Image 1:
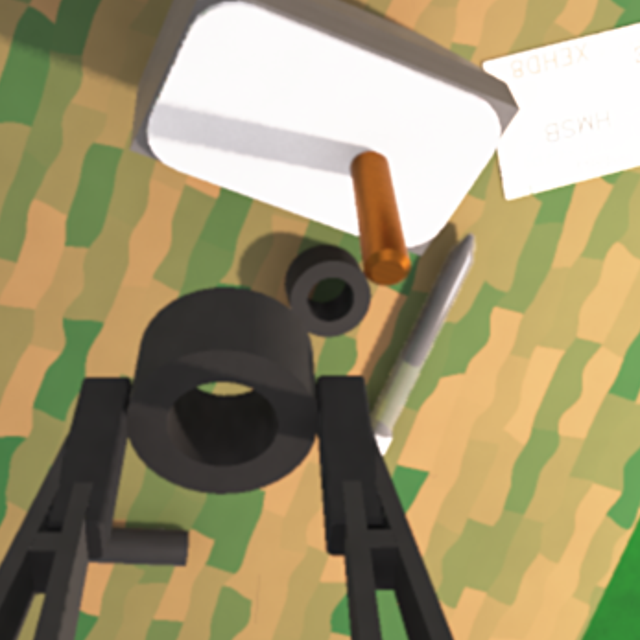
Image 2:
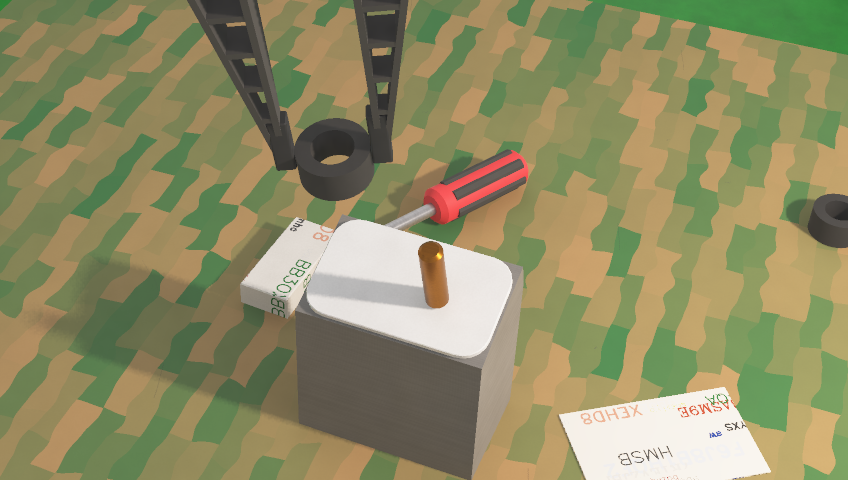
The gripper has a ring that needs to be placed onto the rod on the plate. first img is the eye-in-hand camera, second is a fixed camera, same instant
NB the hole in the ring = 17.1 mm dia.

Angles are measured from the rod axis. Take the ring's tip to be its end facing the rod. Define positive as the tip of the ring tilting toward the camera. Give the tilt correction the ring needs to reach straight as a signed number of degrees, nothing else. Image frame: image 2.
-4

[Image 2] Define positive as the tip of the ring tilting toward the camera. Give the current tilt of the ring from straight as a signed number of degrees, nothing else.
4

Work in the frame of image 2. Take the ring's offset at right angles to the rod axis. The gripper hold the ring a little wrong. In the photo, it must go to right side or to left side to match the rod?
Right side

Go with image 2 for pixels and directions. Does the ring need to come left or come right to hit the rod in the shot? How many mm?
Right, 30.7 mm

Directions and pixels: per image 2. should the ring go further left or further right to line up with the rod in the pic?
further right

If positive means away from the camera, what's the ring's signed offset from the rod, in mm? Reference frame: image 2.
+19.4 mm

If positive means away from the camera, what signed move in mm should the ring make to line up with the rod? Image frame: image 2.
-19.4 mm

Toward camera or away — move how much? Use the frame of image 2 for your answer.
19.4 mm toward the camera.
